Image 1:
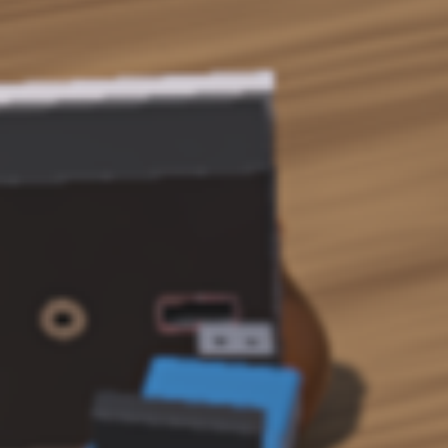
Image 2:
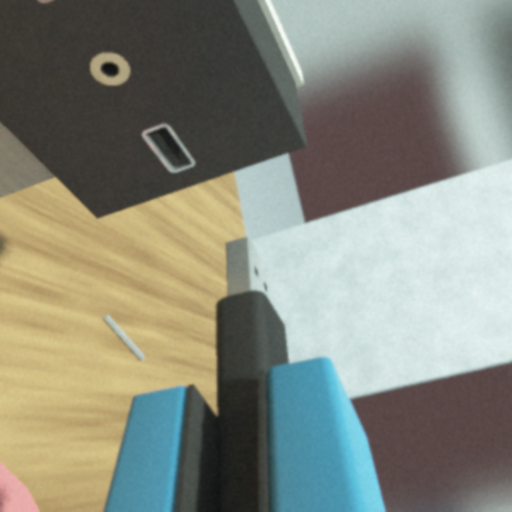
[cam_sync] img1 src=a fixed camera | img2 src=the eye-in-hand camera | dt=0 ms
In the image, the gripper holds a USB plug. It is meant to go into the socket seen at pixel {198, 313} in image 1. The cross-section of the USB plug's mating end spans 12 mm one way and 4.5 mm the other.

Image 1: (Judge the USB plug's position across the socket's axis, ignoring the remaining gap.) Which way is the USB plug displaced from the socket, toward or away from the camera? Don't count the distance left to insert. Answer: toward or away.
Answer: toward
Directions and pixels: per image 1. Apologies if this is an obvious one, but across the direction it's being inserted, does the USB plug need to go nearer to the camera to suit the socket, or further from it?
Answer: further
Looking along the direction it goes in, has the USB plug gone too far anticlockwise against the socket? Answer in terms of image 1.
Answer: No
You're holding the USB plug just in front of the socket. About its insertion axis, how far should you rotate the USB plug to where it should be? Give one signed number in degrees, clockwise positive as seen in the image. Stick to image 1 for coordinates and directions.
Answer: -4°
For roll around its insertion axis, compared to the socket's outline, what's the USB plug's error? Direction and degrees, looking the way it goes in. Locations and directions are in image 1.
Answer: Clockwise 4°
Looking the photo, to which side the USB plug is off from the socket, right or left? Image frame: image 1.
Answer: Right
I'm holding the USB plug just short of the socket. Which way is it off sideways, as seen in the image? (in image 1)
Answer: Right.
